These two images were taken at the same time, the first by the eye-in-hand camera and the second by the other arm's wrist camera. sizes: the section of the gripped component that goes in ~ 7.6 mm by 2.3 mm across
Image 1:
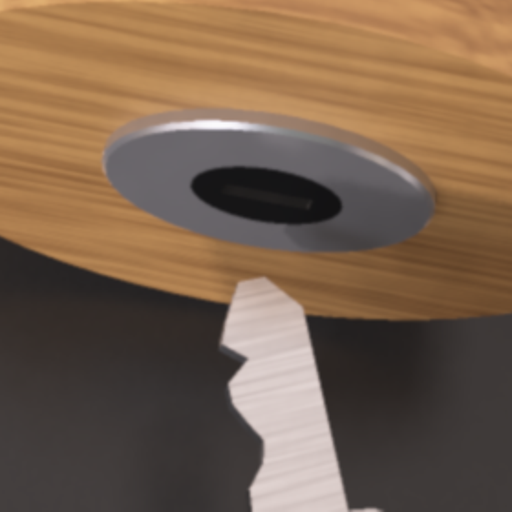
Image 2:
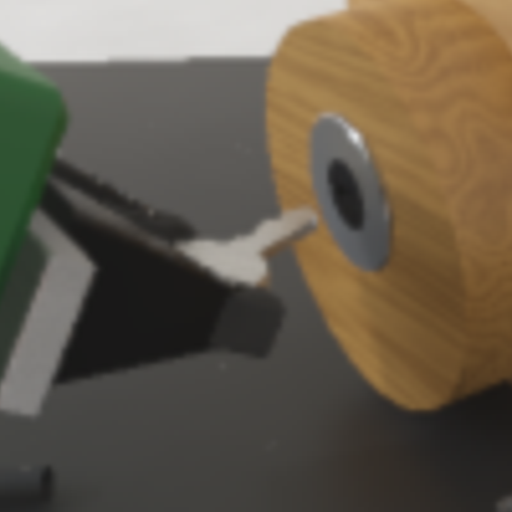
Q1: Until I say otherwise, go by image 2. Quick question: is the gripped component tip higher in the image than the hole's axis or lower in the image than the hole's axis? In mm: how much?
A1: Lower, 1 mm
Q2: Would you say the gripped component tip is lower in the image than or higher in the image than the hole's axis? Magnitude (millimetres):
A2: Lower, 1 mm
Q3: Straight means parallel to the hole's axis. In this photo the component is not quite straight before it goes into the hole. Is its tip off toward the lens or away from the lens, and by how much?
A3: Away from the lens, 20°
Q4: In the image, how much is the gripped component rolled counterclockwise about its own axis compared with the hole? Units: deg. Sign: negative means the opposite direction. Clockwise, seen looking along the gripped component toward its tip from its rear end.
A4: -1
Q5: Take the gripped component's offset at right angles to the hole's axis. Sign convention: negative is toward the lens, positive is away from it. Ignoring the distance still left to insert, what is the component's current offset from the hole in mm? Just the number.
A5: 1
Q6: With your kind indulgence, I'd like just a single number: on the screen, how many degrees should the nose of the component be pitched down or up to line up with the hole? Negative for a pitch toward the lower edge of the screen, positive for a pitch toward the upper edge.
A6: -8°
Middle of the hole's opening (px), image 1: [266, 196]
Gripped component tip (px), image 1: [249, 283]
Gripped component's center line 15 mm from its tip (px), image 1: [288, 475]
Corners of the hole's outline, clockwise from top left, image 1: [223, 182], [313, 200], [307, 209], [220, 193]
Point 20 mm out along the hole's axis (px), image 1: [227, 445]
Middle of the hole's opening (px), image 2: [346, 194]
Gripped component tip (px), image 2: [311, 214]
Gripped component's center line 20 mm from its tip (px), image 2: [231, 259]
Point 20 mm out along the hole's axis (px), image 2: [244, 228]
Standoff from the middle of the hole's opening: 7 mm
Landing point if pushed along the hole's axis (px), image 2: [347, 202]
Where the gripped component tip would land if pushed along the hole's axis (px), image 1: [262, 201]
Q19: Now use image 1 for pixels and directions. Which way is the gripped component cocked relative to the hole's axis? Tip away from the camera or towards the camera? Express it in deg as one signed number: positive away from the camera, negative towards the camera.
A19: -2
